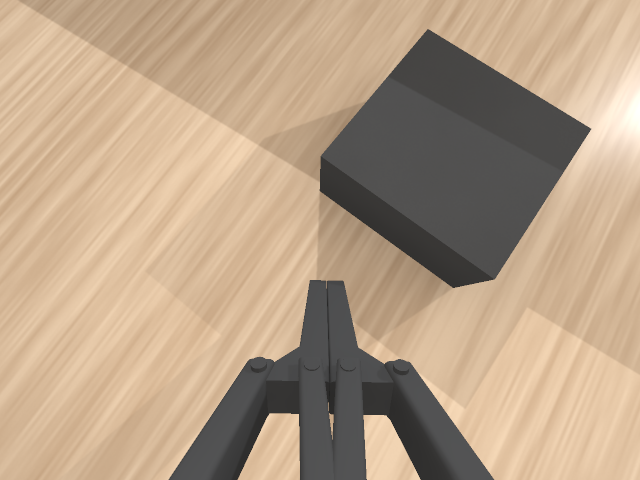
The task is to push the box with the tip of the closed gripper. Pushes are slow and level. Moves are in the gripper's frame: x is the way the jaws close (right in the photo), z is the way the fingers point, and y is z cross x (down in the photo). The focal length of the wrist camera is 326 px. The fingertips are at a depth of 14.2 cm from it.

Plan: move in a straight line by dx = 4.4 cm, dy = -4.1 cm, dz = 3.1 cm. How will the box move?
It slides along with almost no turn.

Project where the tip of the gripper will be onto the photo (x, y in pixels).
[420, 183]

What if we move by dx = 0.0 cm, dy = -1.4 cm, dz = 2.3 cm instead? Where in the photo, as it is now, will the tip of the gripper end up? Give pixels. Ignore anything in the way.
[326, 241]

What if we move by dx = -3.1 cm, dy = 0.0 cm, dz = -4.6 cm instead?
[227, 373]
